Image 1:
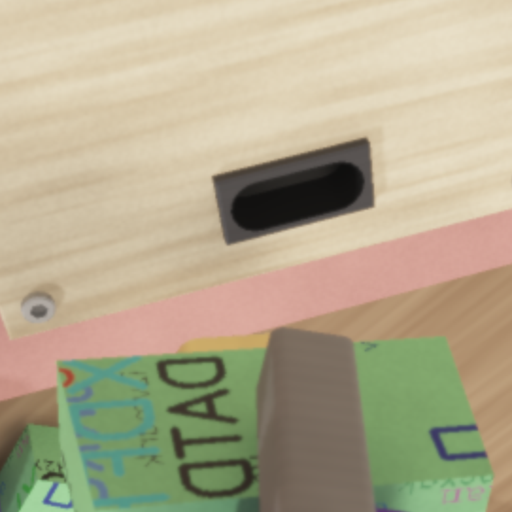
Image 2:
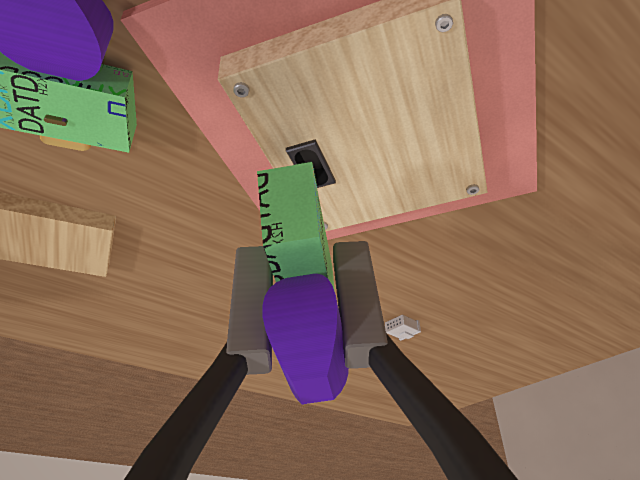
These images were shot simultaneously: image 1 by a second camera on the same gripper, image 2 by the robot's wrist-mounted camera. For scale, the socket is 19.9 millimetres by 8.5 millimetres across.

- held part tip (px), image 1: (240, 353)
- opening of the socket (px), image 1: (298, 196)
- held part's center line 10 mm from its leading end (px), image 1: (255, 403)
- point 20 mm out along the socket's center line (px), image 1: (338, 282)
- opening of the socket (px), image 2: (311, 168)
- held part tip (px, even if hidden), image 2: (297, 202)
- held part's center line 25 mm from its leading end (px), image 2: (302, 266)
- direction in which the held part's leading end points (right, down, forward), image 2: [-0.09, -0.76, 0.64]
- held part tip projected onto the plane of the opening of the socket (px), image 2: (296, 139)
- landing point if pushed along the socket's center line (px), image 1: (192, 222)
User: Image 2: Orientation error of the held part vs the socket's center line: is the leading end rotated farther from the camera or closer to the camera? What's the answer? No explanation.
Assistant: farther
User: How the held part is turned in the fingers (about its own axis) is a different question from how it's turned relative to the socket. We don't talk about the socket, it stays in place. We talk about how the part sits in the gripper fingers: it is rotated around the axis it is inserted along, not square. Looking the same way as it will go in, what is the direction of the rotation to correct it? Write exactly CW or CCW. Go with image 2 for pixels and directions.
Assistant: CW
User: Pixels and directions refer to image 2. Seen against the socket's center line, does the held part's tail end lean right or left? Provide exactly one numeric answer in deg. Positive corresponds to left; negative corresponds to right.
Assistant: -4
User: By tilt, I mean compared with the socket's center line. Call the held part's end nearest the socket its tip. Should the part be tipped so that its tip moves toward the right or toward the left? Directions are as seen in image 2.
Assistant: Its tip should move toward the right.
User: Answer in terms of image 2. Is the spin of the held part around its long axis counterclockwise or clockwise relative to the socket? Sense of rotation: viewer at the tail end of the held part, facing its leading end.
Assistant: clockwise
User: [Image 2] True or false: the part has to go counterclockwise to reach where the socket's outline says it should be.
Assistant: True.
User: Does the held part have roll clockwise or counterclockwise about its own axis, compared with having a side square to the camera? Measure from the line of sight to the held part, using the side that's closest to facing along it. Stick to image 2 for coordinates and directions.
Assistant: counterclockwise
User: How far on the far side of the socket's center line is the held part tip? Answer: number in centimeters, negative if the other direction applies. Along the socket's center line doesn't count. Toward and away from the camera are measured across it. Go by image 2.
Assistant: -1.47
